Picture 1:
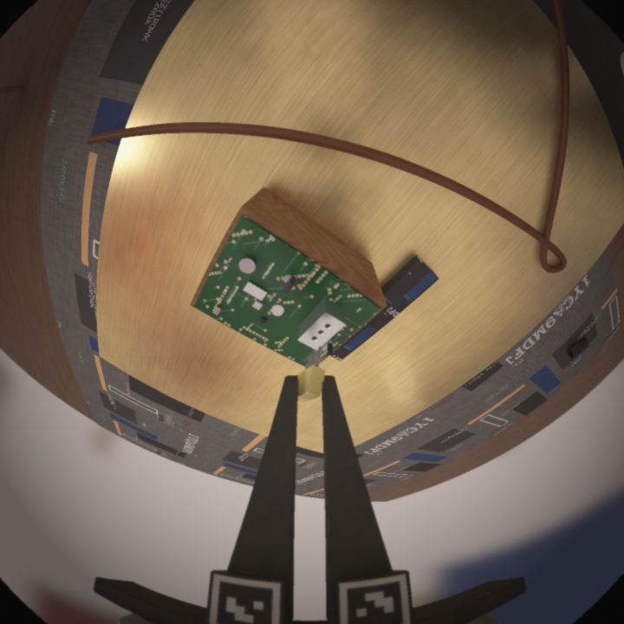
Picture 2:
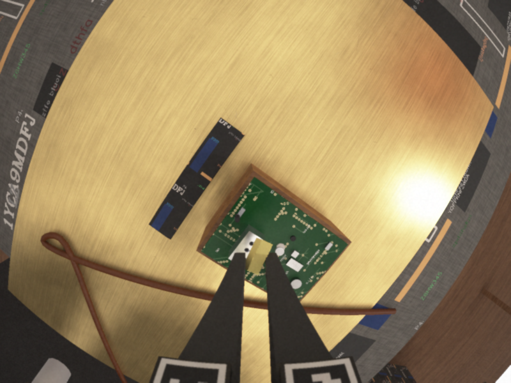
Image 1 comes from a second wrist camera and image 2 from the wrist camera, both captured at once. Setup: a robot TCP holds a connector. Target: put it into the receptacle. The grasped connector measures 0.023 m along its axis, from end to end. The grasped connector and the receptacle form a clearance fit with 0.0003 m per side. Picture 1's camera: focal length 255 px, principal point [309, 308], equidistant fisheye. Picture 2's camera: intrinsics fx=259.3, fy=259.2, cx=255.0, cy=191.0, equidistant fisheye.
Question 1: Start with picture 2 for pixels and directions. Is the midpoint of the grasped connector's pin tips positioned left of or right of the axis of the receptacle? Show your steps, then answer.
Leading end at [250, 251], receptacle at [246, 250]
Gap along the axis ≈ 8.7 mm
Pushed straight in, it lands at [250, 245]
Its miss has a component of 4.0 px right
Scale that way ≈ 1.7 px/mm
Offset = 4.0 / 1.7 = 2.4 mm
=> Right
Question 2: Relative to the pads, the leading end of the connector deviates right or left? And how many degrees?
Left, 12°
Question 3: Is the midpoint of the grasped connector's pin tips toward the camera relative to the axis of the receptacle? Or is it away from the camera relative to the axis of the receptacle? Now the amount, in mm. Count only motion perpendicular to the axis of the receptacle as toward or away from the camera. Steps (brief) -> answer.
Picture 2: leading end at [250, 251], receptacle at [246, 250]
Picture 1: leading end at [315, 350], receptacle at [320, 332]
Let g be the gap along the axis, d the offset away from picture 2's camera, and s the offset to the right in picture 2
s ≈ 2.4 mm
In picture 2 it looks 0.7 mm out along the axis: 0.42 g + 0.91 d - 0.02 s = 0.7
In picture 1 it looks 8.4 mm out along the axis: 0.68 g - 0.74 d + 0.02 s = 8.4
Solving: g = 8.8 mm, d = -3.2 mm
=> Toward, 3.2 mm
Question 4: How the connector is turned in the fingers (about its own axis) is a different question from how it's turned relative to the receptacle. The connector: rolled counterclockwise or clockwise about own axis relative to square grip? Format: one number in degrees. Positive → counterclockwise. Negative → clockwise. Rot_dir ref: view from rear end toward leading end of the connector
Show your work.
Across its leading end, its midline runs from [246, 260] to [255, 241]
Square in the fingers, that would run from [250, 261] to [250, 240]
So it's rolled about 26° clockwise
=> -26
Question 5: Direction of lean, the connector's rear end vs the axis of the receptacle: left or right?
Right
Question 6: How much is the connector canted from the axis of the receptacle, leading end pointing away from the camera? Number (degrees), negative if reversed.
17
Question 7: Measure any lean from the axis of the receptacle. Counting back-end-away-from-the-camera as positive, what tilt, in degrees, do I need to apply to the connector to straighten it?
17 degrees
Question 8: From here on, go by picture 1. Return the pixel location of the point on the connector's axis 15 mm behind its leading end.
[308, 381]
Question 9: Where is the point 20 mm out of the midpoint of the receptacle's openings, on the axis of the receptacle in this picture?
[320, 365]
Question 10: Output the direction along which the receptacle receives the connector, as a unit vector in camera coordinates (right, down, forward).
[0.05, -0.60, 0.80]
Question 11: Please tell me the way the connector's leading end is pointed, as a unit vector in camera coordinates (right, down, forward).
[0.21, -0.80, 0.57]
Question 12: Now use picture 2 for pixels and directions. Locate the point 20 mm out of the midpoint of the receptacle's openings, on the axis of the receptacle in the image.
[247, 266]
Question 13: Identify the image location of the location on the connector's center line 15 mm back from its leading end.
[256, 255]
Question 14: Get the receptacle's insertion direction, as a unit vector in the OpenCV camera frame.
[-0.05, -0.21, 0.98]
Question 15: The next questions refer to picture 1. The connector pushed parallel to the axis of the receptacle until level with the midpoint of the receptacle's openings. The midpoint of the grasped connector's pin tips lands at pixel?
[316, 337]
